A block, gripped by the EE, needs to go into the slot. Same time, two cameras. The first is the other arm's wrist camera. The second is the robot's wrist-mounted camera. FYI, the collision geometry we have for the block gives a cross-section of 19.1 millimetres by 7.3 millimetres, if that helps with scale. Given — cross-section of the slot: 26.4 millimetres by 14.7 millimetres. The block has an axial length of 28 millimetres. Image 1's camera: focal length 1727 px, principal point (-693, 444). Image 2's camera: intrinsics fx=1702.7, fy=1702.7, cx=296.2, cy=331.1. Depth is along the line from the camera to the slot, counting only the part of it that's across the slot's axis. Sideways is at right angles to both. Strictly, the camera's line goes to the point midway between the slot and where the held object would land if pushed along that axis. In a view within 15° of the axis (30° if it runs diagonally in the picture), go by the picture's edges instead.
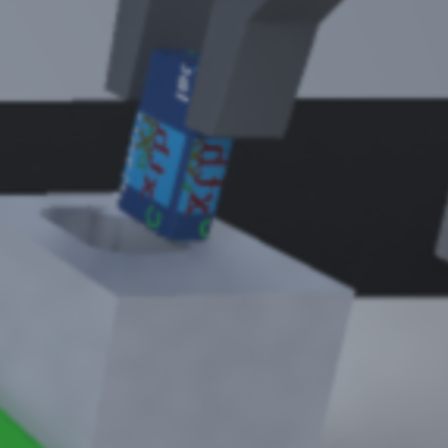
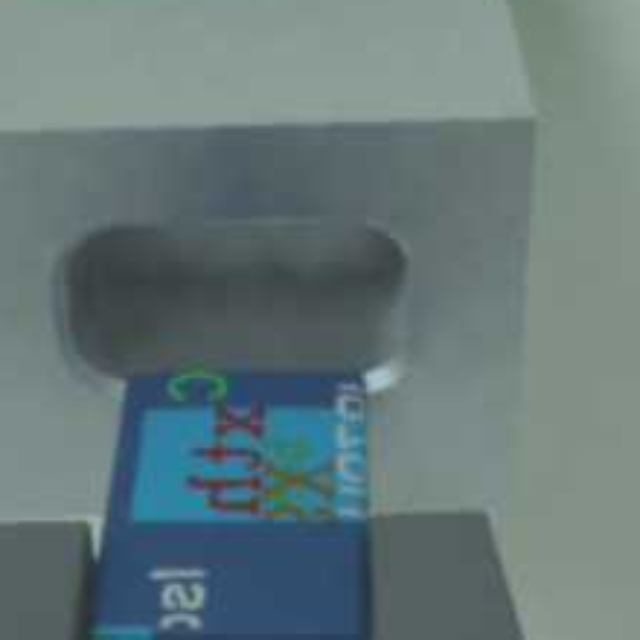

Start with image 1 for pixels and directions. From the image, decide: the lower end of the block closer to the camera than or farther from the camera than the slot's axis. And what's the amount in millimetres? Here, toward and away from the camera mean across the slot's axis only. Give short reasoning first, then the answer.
Image 1: leading end at (160, 224), slot at (112, 228)
Image 2: leading end at (247, 404), slot at (238, 312)
Let g be the gap along the axis, d the offset away from image 1's camera, and s the offset to the right in image 1
s ≈ 7.3 mm
In image 1 it looks 1.6 mm out along the axis: 0.97 g + 0.26 d = 1.6
In image 2 it looks 1.0 mm across the axis (right is positive): 0.91 d - 0.41 s = 1.0
Solving: g = 0.5 mm, d = 4.4 mm
Answer: farther, 4.4 mm

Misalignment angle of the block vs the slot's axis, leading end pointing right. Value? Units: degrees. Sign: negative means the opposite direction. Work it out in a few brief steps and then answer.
Leading end at (160, 224)
10 mm back along its center line: (174, 166)
If it were straight, that would be at (171, 166)
The difference has a component of 3.1 px right
At about 6.58 px/mm, that's 3.1 / 6.58 = 0.5 mm
Its rear end leans asin(0.5 / 10) = 3° that way, so its leading end points left
Answer: -3

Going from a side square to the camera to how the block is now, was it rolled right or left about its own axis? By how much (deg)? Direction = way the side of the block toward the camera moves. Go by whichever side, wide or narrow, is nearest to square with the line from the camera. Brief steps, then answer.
Across its leading end, its midline runs from (139, 223) to (181, 224)
Square to the camera, that would run from (137, 220) to (183, 227)
So it's rolled about 30° right
Answer: right, 30°

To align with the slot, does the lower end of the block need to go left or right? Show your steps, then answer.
Leading end at (160, 224), slot at (112, 228)
Gap along the axis ≈ 0.5 mm
Pushed straight in, it lands at (160, 226)
Its miss has a component of 47.0 px right
Scale that way ≈ 6.45 px/mm
Offset = 47.0 / 6.45 = 7.3 mm
Answer: left
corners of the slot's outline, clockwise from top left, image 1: (36, 208), (117, 206), (194, 250), (106, 252)
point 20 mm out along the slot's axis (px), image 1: (132, 111)
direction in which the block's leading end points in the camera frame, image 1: [-0.03, 0.91, 0.42]
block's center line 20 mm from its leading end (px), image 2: (234, 585)
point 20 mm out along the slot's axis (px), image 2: (231, 479)
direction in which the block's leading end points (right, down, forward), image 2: [0.02, -0.61, 0.79]
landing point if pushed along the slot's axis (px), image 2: (247, 400)

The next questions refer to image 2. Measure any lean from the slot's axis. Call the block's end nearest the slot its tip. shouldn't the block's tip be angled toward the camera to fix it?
no

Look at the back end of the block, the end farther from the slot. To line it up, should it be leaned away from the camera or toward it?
Toward it

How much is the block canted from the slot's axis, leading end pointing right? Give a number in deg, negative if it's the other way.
1

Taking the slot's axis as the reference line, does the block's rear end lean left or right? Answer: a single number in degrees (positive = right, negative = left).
-1
